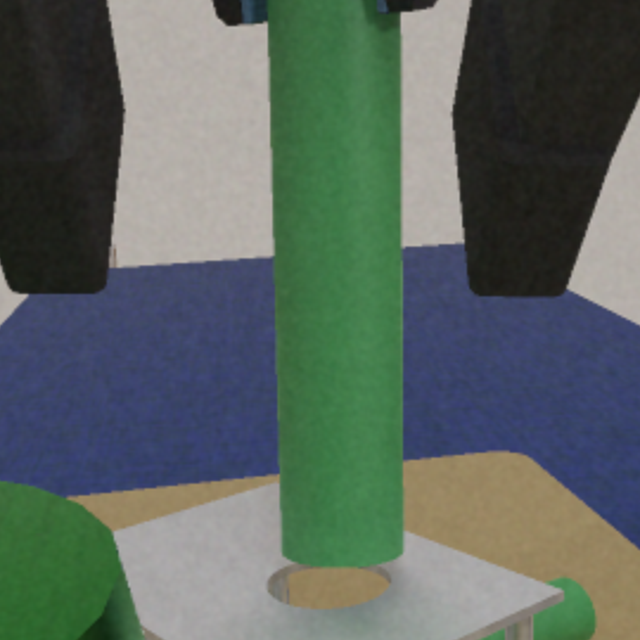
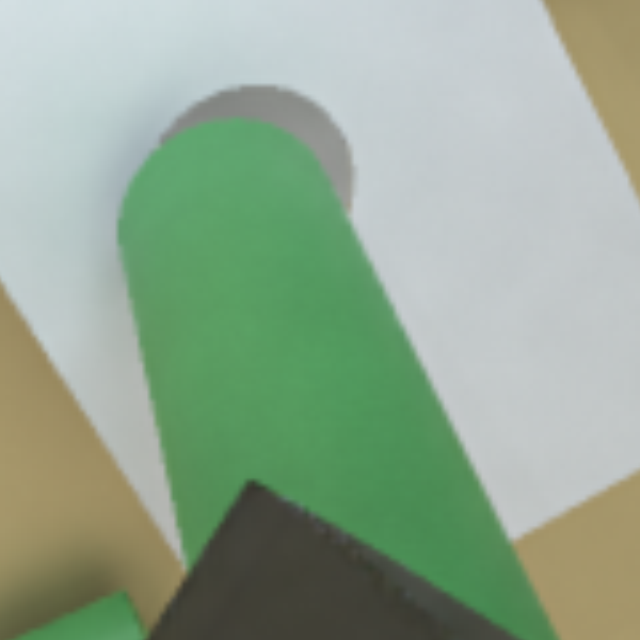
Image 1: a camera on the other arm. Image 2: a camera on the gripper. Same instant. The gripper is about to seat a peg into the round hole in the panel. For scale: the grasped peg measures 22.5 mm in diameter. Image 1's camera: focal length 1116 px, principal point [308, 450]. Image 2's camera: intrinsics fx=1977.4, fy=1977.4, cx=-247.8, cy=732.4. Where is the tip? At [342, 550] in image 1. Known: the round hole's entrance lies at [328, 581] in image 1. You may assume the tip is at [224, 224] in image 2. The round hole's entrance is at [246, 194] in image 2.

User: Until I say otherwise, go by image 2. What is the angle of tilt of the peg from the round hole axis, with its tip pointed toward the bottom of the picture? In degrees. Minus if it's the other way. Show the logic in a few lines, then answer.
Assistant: Tip at [224, 224]
50 mm back along its center line: [294, 425]
If it were straight, that would be at [330, 360]
The difference has a component of 67.2 px toward the bottom of the picture
At about 11.55 px/mm, that's 67.2 / 11.55 = 5.8 mm
Its tail end leans asin(5.8 / 50) = 7° that way, so its tip points toward the top of the picture
Answer: -7
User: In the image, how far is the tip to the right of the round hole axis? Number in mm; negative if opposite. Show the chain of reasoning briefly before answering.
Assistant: Tip at [224, 224], round hole at [246, 194]
Gap along the axis ≈ 5.1 mm
Pushed straight in, it lands at [216, 213]
Its miss has a component of 28.2 px to the left
Scale that way ≈ 9.3 px/mm
Offset = 28.2 / 9.3 = 3.0 mm
Answer: -3.0
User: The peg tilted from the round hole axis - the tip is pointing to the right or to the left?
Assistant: Right
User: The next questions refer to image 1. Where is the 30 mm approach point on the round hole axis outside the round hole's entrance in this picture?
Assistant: [319, 425]
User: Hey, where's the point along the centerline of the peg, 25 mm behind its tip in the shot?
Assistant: [340, 416]
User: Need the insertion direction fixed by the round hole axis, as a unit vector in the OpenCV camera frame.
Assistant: [0.06, 0.95, 0.30]
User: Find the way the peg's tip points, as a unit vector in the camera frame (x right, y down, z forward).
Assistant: [0.02, 0.98, 0.18]
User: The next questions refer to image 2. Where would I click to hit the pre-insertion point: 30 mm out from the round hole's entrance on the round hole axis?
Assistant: [306, 262]
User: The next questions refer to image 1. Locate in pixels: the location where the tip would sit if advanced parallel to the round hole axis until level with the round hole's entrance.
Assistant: [343, 575]
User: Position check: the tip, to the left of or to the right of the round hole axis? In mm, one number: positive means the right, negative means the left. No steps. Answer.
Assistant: 2.9
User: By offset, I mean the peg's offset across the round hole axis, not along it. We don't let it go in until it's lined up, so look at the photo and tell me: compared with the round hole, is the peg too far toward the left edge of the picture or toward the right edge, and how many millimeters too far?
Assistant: Toward the right edge, 2.9 mm
